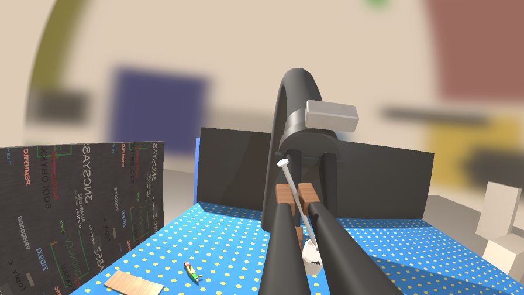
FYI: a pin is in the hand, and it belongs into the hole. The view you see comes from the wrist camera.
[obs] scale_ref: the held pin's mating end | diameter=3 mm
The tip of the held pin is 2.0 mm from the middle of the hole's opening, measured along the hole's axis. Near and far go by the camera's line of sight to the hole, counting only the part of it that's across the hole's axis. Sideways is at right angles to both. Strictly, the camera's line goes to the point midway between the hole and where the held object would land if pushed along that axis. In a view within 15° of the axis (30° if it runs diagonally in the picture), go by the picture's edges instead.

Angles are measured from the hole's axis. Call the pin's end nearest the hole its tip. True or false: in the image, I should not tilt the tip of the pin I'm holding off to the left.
False
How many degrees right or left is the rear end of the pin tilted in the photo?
28° left.
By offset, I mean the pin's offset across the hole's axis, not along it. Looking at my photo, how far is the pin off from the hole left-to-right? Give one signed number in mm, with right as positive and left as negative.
-3.3 mm
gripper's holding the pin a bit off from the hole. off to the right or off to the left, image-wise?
to the left
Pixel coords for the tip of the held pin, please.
(315, 245)
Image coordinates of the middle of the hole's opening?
(318, 248)
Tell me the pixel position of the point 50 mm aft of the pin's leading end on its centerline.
(295, 195)
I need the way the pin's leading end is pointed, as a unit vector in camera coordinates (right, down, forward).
[0.37, 0.87, 0.33]
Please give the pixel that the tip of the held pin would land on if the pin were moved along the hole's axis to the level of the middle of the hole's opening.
(314, 246)
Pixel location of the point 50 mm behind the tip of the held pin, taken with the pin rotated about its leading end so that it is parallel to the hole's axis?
(332, 205)
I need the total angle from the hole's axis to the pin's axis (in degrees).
28°
